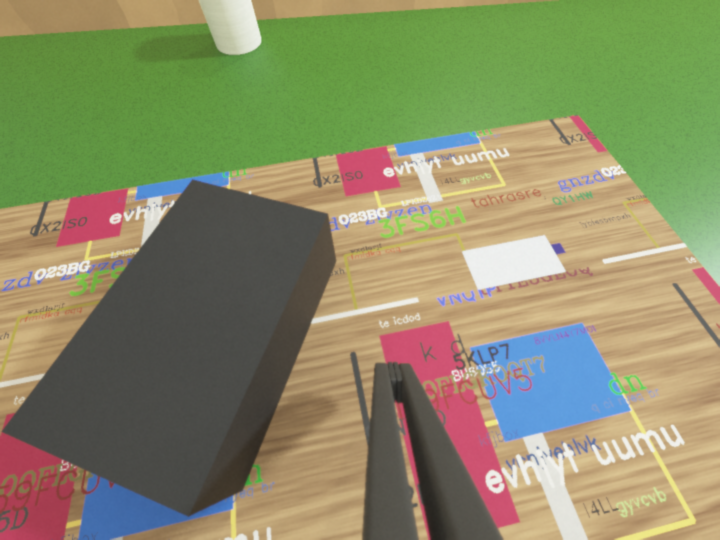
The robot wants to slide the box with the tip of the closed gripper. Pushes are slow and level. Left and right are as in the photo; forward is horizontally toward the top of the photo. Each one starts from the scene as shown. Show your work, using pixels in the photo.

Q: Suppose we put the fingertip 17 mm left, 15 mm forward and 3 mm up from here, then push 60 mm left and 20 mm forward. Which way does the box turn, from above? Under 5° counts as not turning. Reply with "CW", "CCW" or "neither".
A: Center of mass: (215, 322)
Path: (350, 333) to (215, 290)
Looking along the push, its line passes 12 mm right of the center of mass.
Pushing on the right turns it counterclockwise.
Answer: CCW

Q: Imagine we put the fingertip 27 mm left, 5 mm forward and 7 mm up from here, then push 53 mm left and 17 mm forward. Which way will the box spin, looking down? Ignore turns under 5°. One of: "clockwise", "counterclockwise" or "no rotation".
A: Center of mass: (215, 322)
Path: (322, 354) to (195, 312)
The line of the push goes through the center of mass.
That leaves almost no lever to turn it.
Answer: no rotation

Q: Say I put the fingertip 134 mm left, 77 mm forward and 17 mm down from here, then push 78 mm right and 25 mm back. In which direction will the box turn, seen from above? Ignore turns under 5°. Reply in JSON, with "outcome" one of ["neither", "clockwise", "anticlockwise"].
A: Center of mass: (215, 322)
Path: (147, 236) to (278, 275)
Looking along the push, its line passes 36 mm left of the center of mass.
Pushing on the left turns it clockwise.
Answer: {"outcome": "clockwise"}
